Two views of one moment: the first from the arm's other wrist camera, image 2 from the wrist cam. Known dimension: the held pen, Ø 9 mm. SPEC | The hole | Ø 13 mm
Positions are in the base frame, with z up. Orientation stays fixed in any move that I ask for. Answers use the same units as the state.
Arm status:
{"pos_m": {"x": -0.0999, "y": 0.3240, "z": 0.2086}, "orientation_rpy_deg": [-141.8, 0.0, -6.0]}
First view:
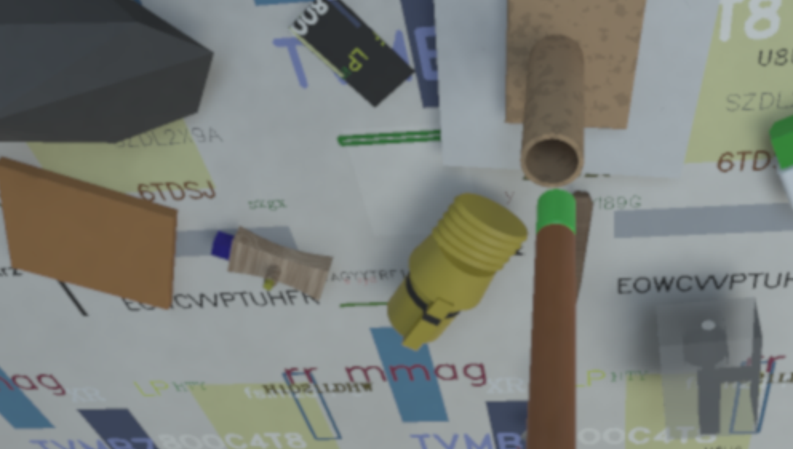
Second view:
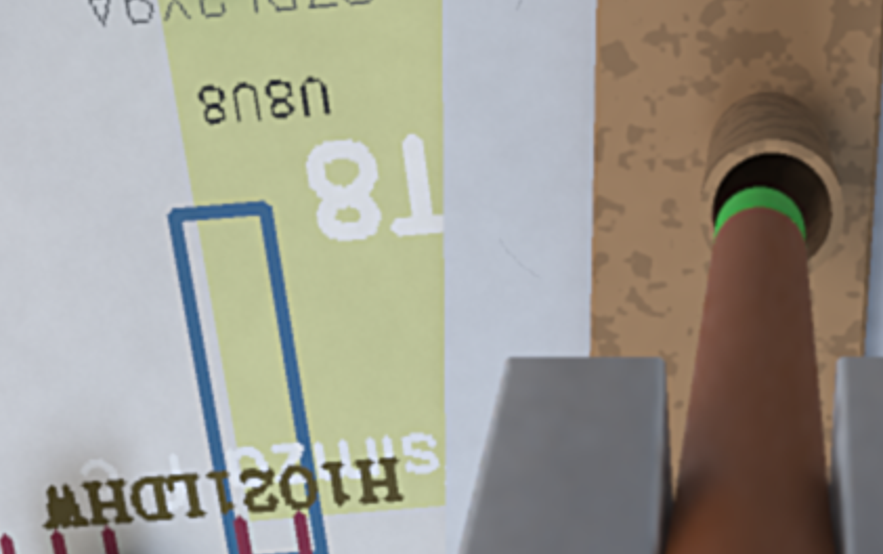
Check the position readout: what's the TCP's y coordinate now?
0.3240
